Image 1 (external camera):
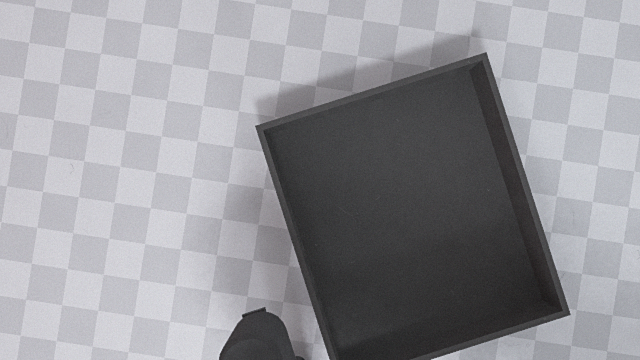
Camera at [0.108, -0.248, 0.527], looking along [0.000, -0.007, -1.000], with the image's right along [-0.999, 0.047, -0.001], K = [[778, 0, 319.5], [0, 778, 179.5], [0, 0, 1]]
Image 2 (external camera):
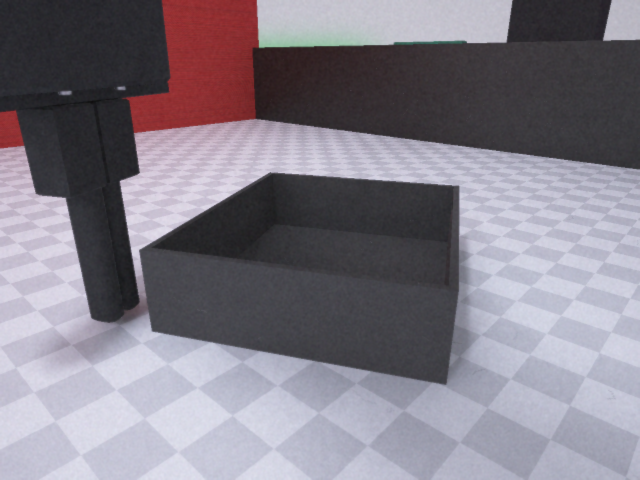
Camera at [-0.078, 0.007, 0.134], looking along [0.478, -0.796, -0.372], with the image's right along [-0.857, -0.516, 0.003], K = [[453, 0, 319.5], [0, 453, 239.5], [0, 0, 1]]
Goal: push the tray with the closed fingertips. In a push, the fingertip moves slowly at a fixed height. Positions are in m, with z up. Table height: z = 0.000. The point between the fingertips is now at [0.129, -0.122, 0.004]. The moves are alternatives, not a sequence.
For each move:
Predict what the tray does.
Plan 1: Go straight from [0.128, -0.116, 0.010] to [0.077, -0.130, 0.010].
It slides, and turns counterclockwise by about 10° (seen from above).
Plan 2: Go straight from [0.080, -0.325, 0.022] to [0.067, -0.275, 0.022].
It slides along with almost no turn.
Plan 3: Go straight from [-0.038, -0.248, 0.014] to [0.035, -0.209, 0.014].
It slides, and turns clockwise by about 10° (seen from above).
